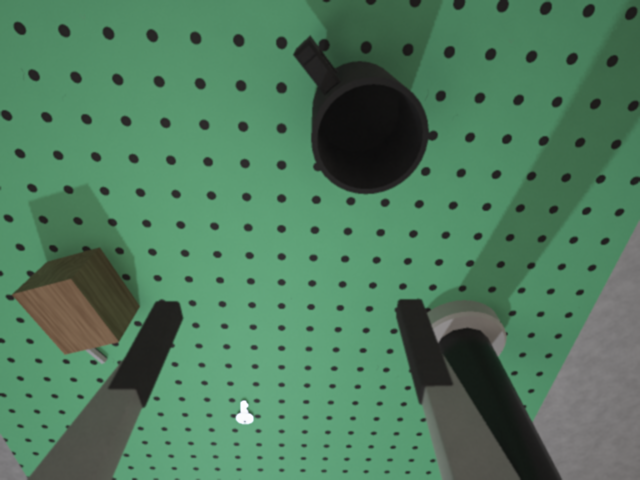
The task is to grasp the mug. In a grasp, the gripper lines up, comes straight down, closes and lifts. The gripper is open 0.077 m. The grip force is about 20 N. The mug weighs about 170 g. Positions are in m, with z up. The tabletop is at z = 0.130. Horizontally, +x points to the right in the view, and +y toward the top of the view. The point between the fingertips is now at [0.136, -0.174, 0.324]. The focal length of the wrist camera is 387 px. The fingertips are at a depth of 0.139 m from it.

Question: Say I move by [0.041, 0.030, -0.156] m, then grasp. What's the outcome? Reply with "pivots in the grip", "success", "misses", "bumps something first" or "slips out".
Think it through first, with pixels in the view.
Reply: Open fingertips: [304, 120] and [419, 119]
Their height above the table: 0.038 m
Way in: clear.
The fingers overlap it by 0.041 m from their tips.
Width at the pads: 0.066 m
Once gripped, the pads press on it head-on.
Weight: about 170 g
Center of mass: [356, 114], 0.004 m horizontally from the middle of where it's gripped
The pads can hold that.
Answer: success
